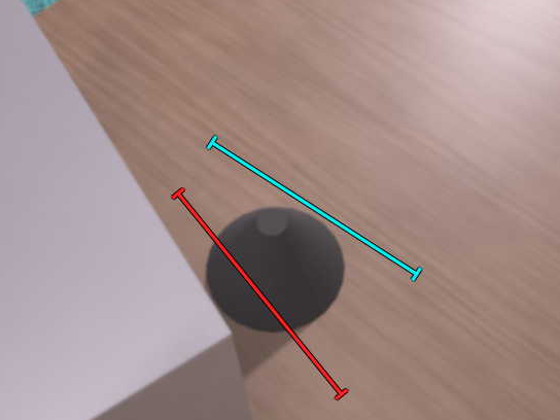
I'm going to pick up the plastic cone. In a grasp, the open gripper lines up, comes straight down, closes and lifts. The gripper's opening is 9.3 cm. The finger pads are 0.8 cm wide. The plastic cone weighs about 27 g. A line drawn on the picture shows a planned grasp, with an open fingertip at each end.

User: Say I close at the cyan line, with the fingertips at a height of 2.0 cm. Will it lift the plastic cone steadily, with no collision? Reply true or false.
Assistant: false
